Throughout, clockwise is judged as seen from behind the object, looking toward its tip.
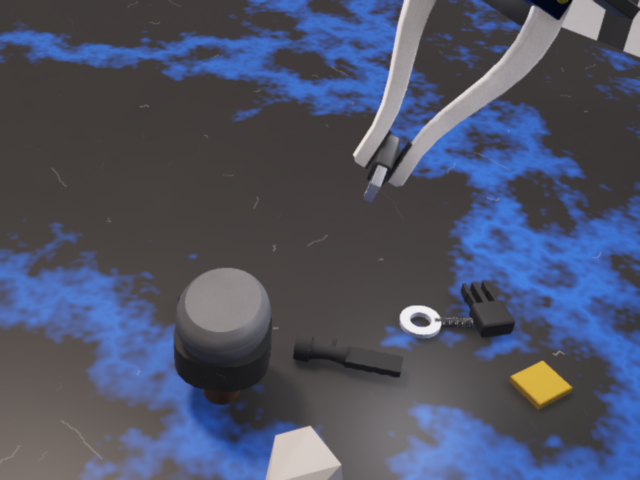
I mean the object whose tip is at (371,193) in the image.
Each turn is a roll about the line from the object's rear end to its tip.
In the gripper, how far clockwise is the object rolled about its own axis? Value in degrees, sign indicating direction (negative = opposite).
13
